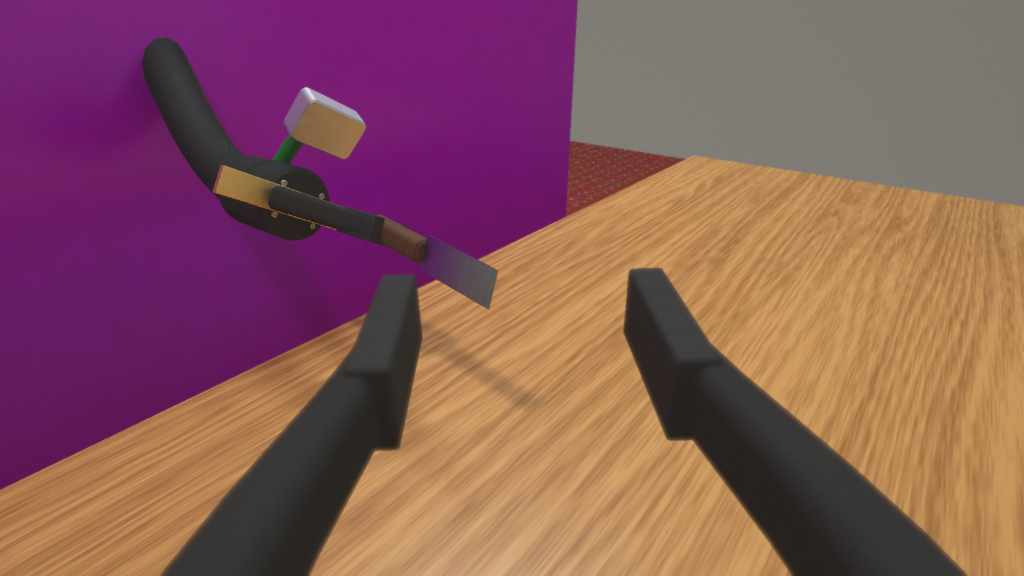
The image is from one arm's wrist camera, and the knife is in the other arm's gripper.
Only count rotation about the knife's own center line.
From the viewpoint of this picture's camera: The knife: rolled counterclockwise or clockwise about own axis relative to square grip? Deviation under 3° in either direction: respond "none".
counterclockwise
